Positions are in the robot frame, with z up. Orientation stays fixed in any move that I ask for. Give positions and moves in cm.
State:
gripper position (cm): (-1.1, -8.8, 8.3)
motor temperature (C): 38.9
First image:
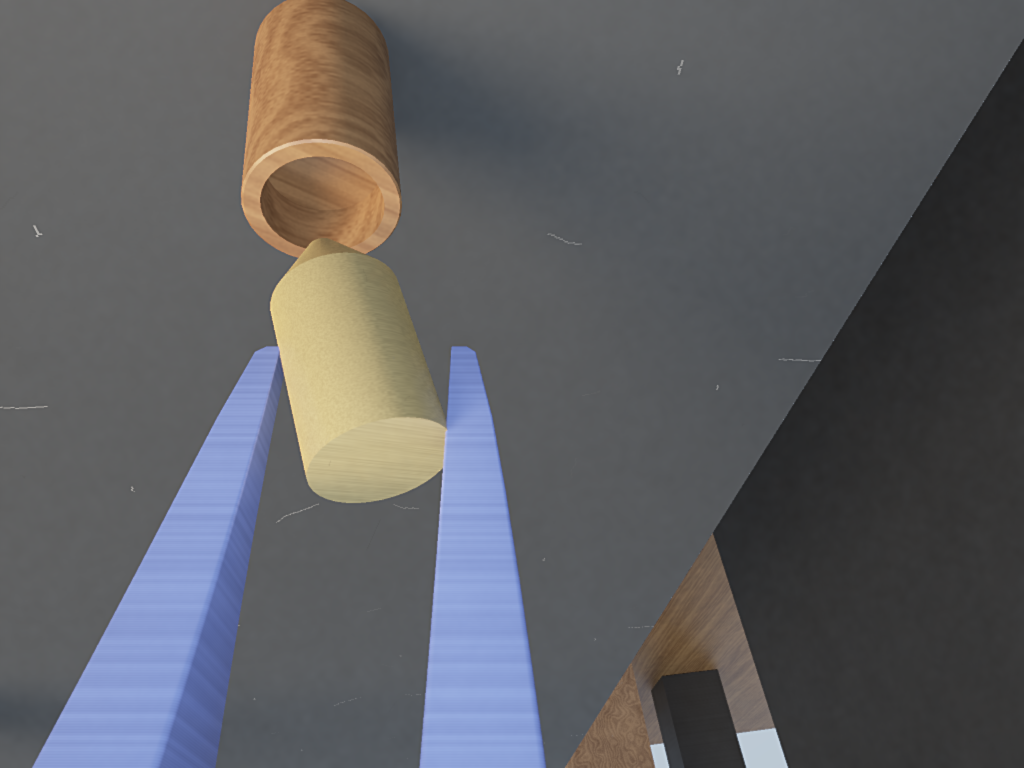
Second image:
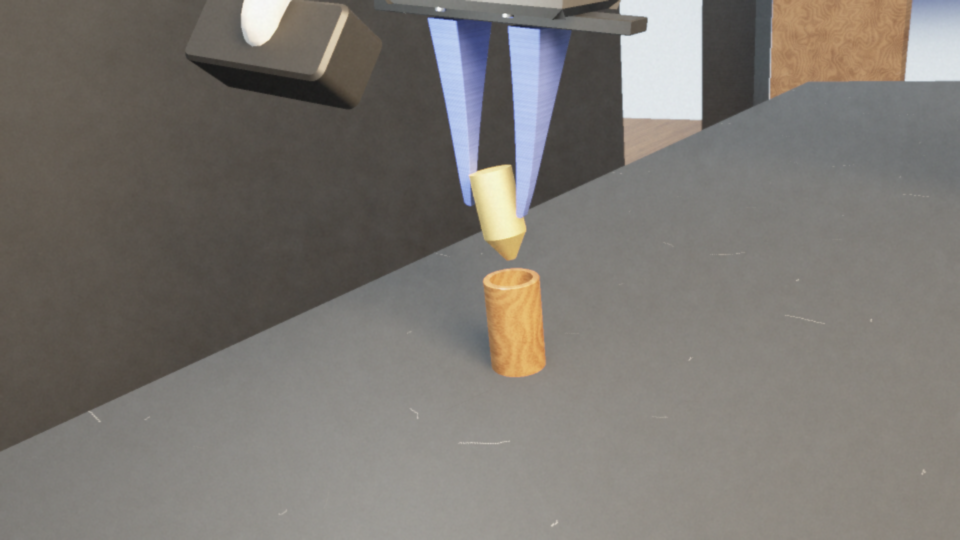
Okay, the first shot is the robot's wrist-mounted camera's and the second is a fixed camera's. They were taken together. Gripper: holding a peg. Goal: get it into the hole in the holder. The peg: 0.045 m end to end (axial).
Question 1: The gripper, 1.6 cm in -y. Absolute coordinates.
(-1.1, -10.4, 8.3)
